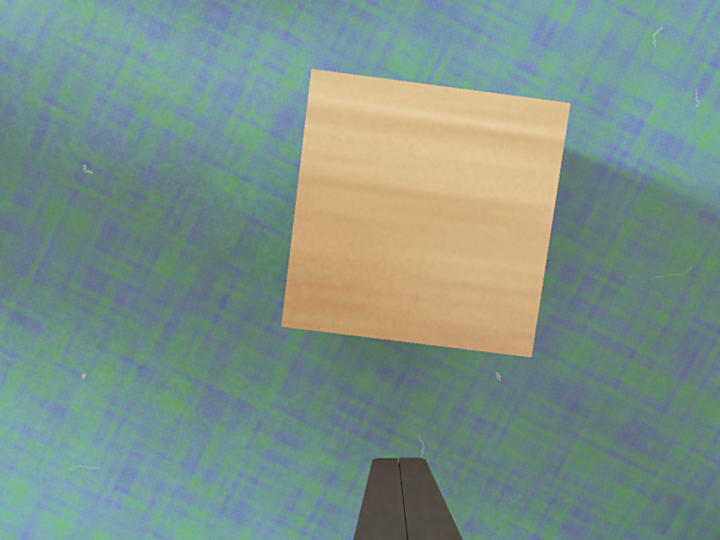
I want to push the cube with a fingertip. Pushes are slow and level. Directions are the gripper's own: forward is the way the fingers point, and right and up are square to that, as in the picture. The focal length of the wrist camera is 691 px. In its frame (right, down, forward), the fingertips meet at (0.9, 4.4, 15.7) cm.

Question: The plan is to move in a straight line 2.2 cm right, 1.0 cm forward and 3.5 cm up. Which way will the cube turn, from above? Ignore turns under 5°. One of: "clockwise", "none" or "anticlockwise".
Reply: anticlockwise

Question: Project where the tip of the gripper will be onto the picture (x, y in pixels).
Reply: (494, 304)

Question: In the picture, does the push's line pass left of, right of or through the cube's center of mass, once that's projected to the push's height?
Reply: Right of it

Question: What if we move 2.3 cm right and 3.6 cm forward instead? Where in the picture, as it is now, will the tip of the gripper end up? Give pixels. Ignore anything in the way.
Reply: (474, 381)

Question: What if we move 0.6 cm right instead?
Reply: (426, 463)

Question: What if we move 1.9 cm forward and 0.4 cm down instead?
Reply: (393, 430)

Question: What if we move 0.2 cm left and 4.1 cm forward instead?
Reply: (380, 373)

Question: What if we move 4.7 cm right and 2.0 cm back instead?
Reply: (639, 523)
